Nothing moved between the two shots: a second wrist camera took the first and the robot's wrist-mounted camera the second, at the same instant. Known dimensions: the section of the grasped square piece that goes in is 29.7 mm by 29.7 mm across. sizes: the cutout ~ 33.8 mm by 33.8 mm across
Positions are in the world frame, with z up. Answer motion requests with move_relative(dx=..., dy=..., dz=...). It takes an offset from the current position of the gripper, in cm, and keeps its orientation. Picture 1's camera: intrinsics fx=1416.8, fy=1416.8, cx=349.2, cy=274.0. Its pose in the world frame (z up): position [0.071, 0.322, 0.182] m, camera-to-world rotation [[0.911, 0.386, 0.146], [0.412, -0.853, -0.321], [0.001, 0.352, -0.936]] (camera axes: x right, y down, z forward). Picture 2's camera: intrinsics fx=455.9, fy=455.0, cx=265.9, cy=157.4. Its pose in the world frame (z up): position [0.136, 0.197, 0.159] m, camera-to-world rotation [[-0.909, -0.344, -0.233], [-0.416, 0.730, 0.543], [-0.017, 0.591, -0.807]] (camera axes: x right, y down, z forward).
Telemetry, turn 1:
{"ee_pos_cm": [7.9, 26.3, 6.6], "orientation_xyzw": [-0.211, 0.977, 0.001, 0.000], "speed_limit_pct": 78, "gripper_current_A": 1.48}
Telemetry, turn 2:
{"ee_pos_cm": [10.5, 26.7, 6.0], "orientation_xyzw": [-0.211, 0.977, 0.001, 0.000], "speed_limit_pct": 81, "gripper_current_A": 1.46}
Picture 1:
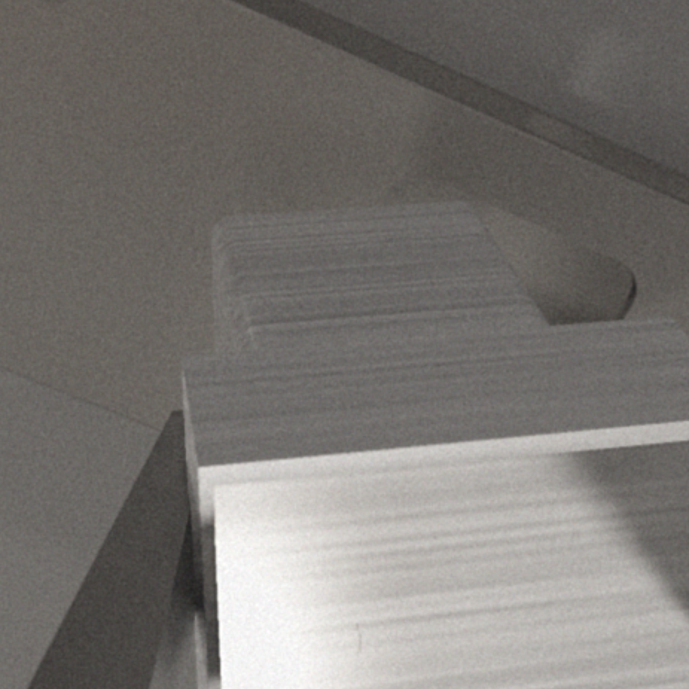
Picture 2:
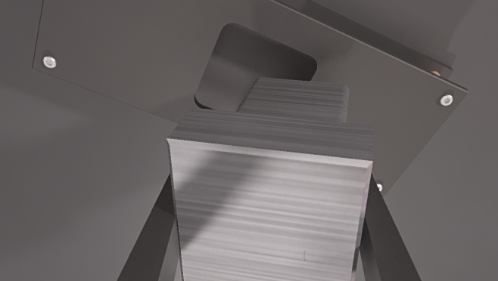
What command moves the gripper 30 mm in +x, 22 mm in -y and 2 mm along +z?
move_relative(dx=3.0, dy=-2.2, dz=0.2)
